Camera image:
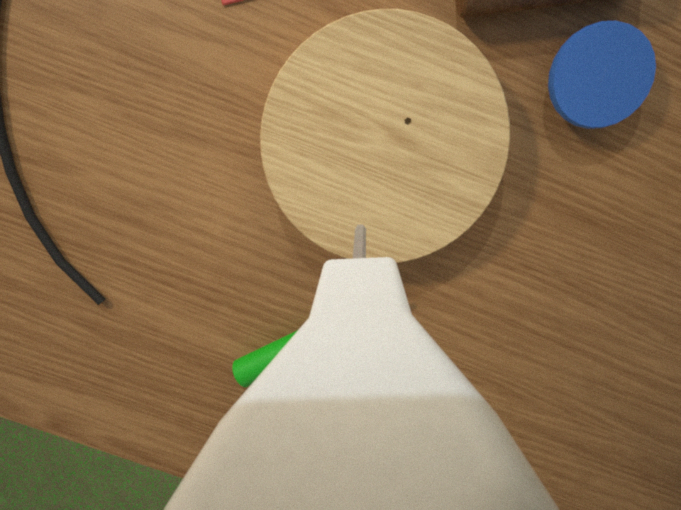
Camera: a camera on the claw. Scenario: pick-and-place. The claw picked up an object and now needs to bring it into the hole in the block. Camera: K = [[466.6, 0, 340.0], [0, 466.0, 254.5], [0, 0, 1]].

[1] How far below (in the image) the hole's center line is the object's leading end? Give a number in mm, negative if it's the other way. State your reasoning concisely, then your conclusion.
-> Tip at (360, 228), hole at (408, 121)
Gap along the axis ≈ 89.6 mm
Pushed straight in, it lands at (359, 180)
Its miss has a component of 59.0 px down in the image
Scale that way ≈ 2.18 px/mm
Offset = 59.0 / 2.18 = 27.1 mm
Final answer: 27.1

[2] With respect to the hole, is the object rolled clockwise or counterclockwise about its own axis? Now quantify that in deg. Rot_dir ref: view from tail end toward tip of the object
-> Unclear from this view: somewhere between 4 deg clockwise and 29 deg counterclockwise. A closer look or another angle would help.

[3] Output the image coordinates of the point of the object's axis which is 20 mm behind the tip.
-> (359, 252)

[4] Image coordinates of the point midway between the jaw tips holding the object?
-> (362, 316)

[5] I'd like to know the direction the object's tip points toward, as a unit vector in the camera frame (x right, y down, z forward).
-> [0.05, -0.35, 0.94]

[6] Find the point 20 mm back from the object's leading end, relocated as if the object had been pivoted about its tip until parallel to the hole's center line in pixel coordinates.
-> (360, 249)
